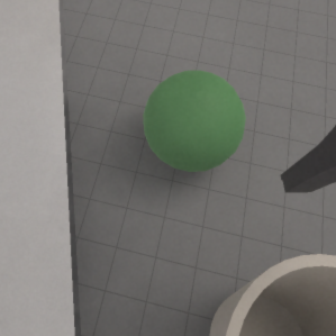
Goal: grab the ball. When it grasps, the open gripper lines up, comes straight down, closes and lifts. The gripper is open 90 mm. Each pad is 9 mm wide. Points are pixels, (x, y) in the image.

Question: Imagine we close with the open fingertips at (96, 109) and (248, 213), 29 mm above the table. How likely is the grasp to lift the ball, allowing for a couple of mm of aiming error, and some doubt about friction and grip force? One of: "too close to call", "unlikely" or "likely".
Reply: unlikely
